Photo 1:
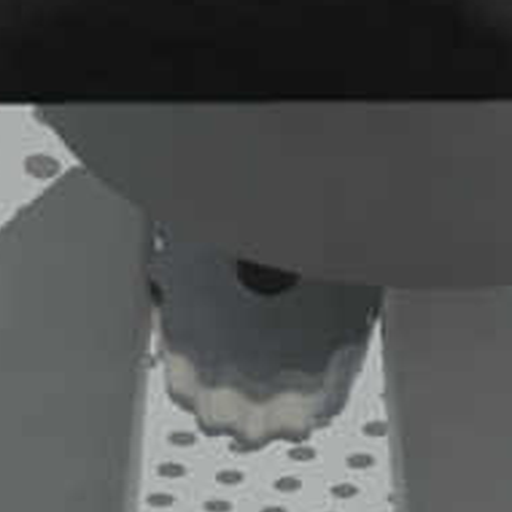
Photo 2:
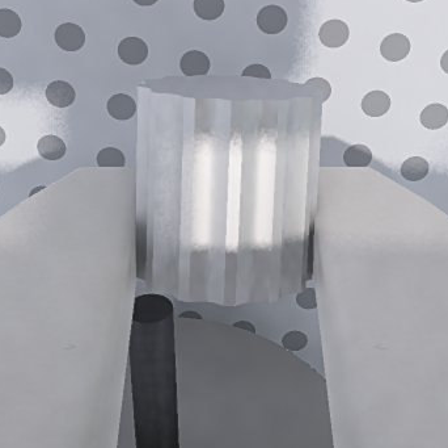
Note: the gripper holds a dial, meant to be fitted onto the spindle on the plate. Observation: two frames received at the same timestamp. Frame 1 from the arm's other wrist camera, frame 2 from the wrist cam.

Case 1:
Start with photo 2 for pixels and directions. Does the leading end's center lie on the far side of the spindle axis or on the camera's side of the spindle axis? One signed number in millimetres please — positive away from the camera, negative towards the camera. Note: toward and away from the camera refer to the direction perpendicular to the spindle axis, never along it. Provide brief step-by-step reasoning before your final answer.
Photo 2: leading end at (223, 272), spindle at (149, 308)
Photo 1: leading end at (268, 264), spindle at (371, 249)
Let g be the gap along the axis, d the offset away from photo 2's camera, and s the offset to the right in photo 2
s ≈ 8.1 mm
In photo 2 it looks 3.2 mm out along the axis: 0.79 g + 0.61 d - 0.03 s = 3.2
In photo 1 it looks 1.8 mm out along the axis: 0.63 g - 0.78 d + 0.04 s = 1.8
Solving: g = 3.6 mm, d = 1.0 mm
=> 1.0
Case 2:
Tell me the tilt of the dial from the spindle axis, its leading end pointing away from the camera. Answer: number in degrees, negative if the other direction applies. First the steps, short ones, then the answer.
If it were straight, the dial would be seen about 54° from end-on
It's seen about 71° from end-on
Its tail end leans 71 - 54 = 17° away from the camera, so its leading end points towards the camera
=> -17
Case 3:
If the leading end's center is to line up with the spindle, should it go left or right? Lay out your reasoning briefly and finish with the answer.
Leading end at (223, 272), spindle at (149, 308)
Gap along the axis ≈ 3.6 mm
Pushed straight on, it lands at (223, 299)
Its miss has a component of 74.1 px right
Scale that way ≈ 9.13 px/mm
Offset = 74.1 / 9.13 = 8.1 mm
=> Left
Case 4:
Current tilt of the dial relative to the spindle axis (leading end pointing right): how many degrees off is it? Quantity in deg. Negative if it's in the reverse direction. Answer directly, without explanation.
-4
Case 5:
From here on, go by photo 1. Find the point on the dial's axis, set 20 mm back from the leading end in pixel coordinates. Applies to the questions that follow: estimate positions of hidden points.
(260, 345)
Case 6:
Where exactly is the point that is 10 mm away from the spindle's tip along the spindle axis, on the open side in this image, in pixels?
(366, 326)
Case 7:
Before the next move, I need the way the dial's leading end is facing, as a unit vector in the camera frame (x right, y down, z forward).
[0.04, -0.52, -0.85]
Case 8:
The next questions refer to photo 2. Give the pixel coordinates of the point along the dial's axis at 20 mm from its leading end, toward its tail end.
(230, 89)
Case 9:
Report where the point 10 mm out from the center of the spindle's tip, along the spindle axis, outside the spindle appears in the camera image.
(145, 230)
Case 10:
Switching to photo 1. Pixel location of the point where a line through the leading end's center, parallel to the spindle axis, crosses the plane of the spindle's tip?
(268, 235)
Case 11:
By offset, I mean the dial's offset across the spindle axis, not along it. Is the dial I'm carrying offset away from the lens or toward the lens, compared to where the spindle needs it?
It's offset away from the lens.
